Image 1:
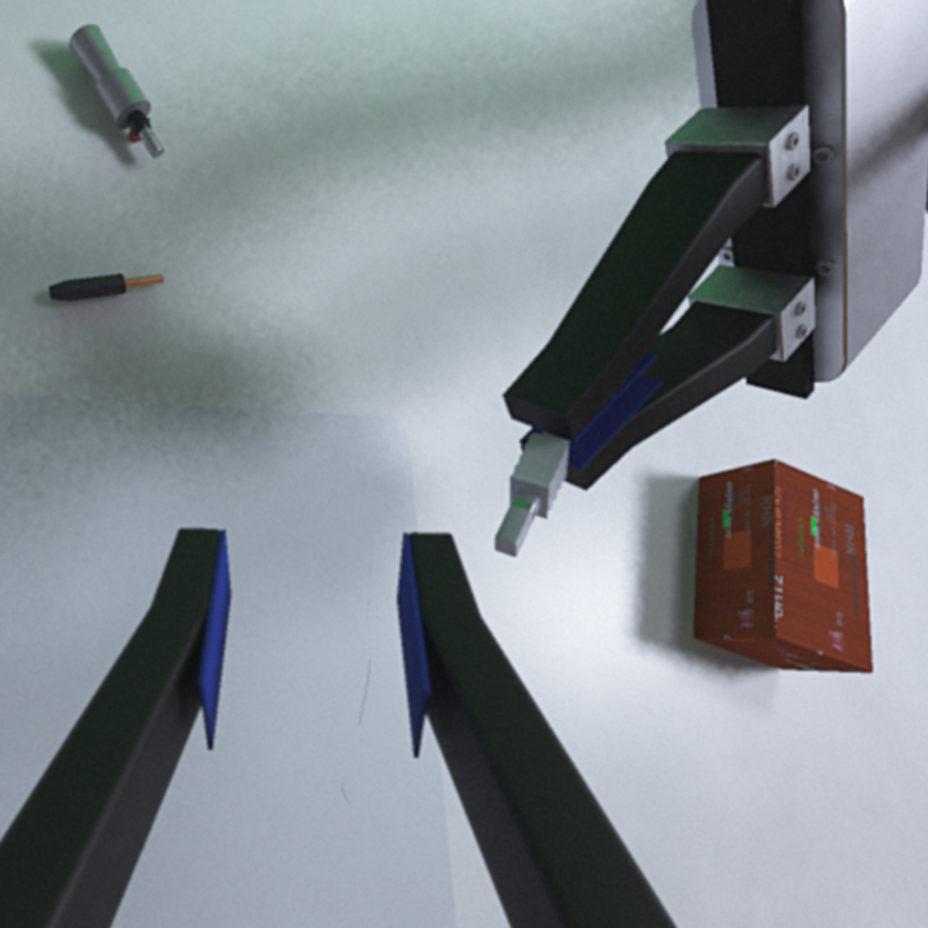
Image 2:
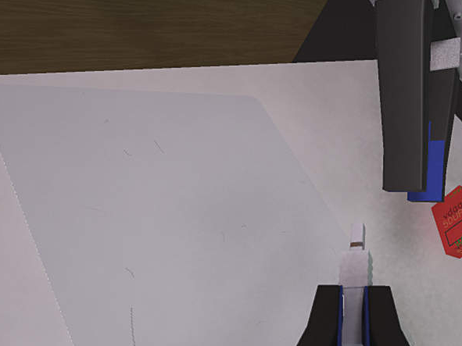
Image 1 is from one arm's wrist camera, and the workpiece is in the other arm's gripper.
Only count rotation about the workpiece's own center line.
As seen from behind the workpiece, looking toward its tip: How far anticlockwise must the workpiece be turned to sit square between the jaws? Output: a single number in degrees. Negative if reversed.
-14
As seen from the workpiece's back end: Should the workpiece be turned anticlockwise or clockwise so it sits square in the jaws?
Clockwise
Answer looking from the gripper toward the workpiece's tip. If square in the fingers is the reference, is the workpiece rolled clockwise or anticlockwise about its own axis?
Anticlockwise
